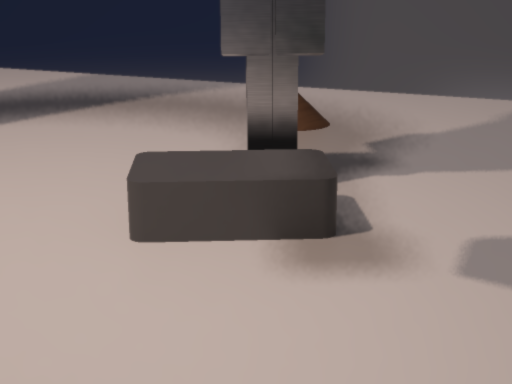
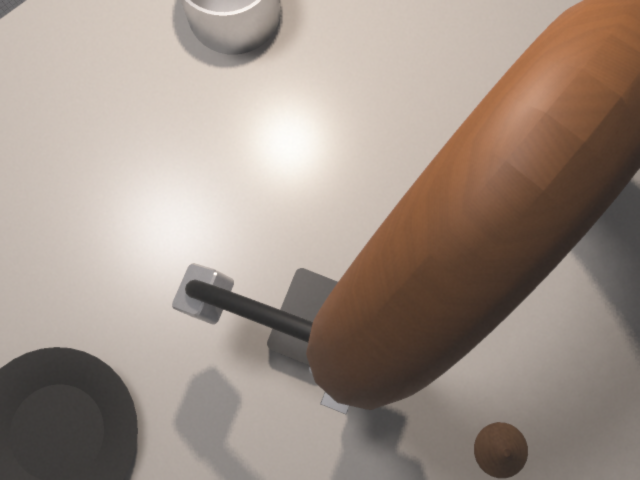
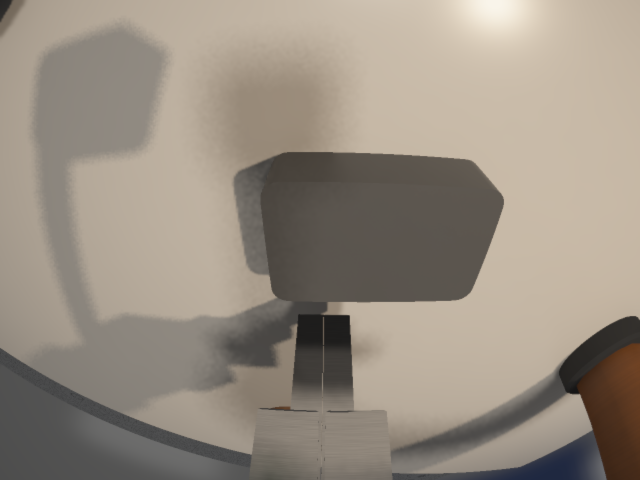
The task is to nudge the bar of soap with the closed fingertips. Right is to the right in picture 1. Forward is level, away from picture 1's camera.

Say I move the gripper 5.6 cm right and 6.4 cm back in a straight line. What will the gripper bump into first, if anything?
The bar of soap
